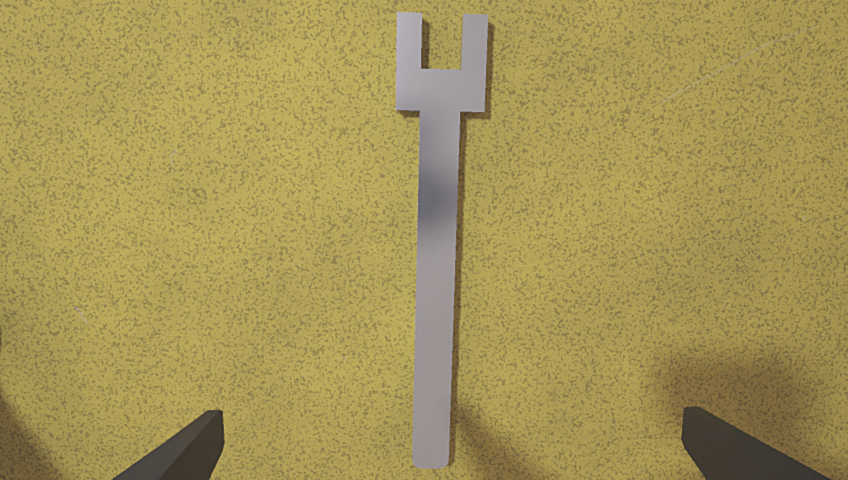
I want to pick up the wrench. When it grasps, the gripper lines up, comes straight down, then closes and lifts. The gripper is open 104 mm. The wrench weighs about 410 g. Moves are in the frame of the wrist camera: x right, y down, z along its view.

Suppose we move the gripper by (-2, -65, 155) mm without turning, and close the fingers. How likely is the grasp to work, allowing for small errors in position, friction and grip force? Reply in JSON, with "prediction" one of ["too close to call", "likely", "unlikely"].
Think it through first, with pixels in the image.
Open fingertips: (326, 191) and (541, 191)
Their height above the table: 5 mm
Way in: clear.
The fingers overlap it by 6 mm from their tips.
Width at the pads: 18 mm
Once gripped, the pads press on it head-on.
Weight: about 410 g
Center of mass: (436, 233), 21 mm horizontally from the middle of where it's gripped
The pads can hold that.
Answer: {"prediction": "likely"}

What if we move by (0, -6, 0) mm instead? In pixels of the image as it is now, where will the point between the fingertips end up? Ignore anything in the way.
(454, 398)

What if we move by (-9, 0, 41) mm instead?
(416, 382)
